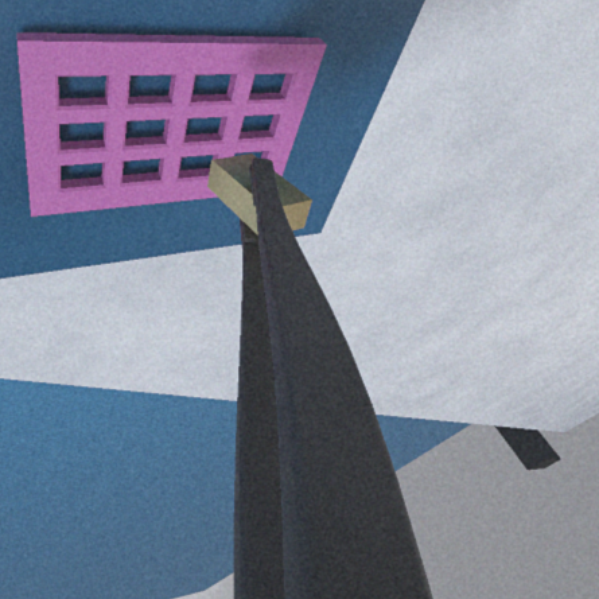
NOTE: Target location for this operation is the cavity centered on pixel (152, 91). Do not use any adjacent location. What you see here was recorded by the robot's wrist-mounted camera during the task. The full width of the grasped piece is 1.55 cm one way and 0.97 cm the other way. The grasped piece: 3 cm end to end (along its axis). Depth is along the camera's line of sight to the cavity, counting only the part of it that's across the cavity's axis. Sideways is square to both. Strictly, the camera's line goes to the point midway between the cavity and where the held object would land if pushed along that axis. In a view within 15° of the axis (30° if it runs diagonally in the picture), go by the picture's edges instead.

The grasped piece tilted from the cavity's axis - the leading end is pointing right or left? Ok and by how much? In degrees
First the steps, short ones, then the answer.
Leading end at (229, 169)
20 mm back along its center line: (267, 201)
If it were straight, that would be at (253, 212)
The difference has a component of 17.0 px right
At about 3.43 px/mm, that's 17.0 / 3.43 = 5.0 mm
Its rear end leans asin(5.0 / 20) = 14° that way, so its leading end points left
Answer: 14 deg left
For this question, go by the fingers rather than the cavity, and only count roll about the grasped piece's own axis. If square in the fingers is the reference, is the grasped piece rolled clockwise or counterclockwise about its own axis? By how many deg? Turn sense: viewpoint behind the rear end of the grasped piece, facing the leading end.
6 deg clockwise
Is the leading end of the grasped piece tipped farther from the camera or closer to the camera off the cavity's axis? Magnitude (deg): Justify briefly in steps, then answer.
Leading end at (229, 169)
20 mm back along its center line: (267, 201)
If it were straight, that would be at (253, 212)
The difference has a component of 1.4 px closer to the camera
At about 2.15 px/mm, that's 1.4 / 2.15 = 0.7 mm
Its rear end leans asin(0.7 / 20) = 2° that way, so its leading end points farther from the camera
Answer: 2 deg farther
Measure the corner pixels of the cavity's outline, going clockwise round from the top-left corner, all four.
(130, 76), (177, 76), (173, 104), (128, 105)
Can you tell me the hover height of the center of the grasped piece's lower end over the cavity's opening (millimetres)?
54.5
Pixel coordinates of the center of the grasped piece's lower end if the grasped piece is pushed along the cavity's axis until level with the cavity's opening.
(181, 84)
